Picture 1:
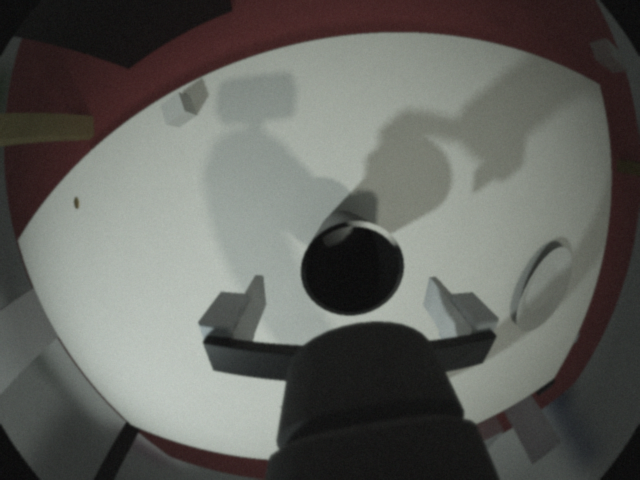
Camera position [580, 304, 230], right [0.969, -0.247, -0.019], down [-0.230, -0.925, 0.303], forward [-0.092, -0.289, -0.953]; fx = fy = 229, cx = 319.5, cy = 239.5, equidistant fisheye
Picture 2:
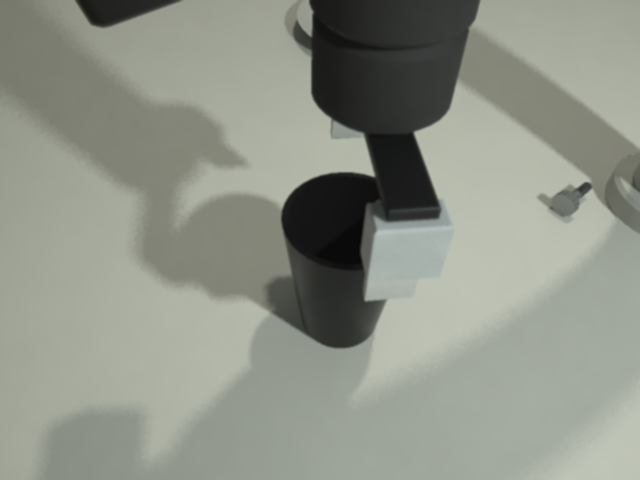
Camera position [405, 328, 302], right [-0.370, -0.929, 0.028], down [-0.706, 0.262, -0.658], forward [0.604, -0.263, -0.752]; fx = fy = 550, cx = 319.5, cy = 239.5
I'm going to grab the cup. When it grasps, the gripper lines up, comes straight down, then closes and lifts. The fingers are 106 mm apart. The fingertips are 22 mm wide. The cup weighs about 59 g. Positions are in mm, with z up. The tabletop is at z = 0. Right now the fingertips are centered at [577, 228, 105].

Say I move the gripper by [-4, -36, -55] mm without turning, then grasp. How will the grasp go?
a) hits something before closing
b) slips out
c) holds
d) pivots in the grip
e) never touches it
b
